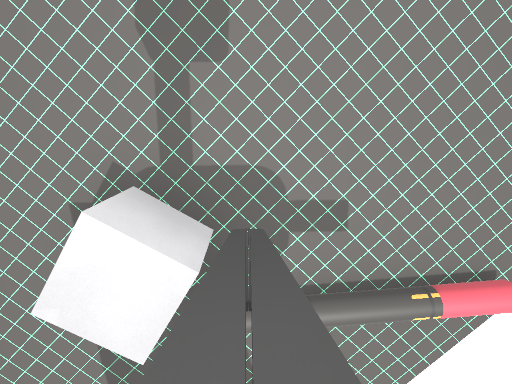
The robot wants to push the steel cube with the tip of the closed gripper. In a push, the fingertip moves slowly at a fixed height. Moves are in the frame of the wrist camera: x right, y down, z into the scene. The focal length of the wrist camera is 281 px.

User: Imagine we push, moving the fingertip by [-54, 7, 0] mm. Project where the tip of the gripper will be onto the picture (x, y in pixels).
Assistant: [109, 249]

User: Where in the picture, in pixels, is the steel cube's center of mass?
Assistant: [137, 264]

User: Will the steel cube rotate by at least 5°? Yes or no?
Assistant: Yes

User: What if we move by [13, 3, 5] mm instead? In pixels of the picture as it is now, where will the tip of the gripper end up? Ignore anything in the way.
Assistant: [279, 237]

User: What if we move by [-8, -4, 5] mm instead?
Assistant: [229, 222]

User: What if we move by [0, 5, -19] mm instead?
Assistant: [246, 256]
